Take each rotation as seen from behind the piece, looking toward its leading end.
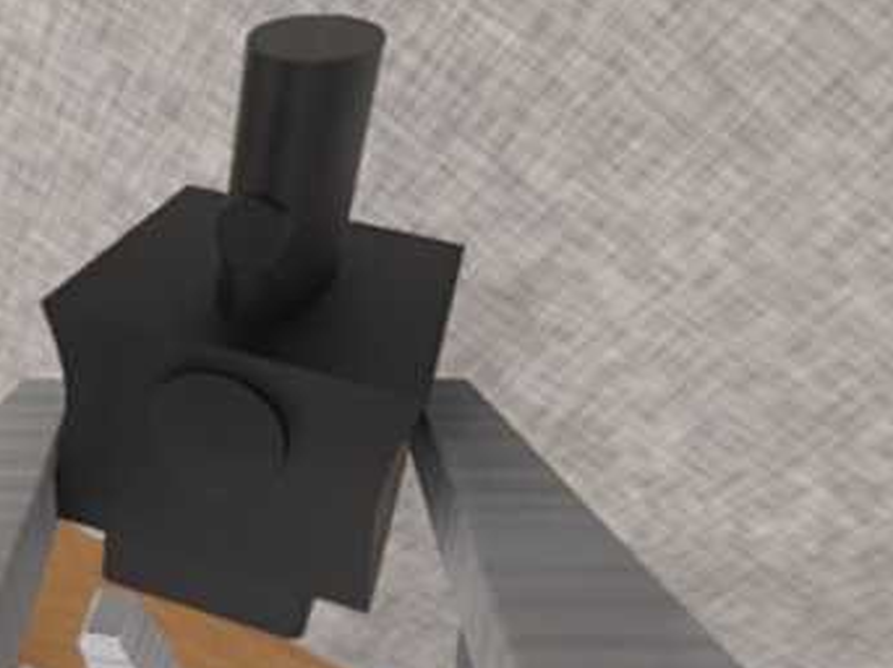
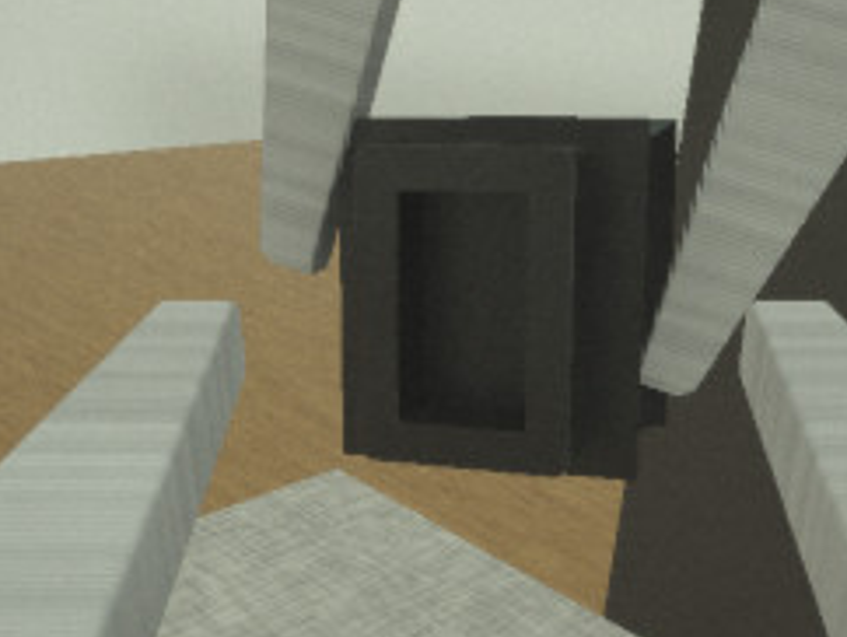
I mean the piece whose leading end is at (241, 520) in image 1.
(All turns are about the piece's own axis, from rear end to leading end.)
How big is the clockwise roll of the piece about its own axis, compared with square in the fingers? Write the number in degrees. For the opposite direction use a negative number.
17
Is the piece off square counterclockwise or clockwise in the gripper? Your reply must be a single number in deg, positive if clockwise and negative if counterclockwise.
17
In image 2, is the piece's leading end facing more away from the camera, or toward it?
toward
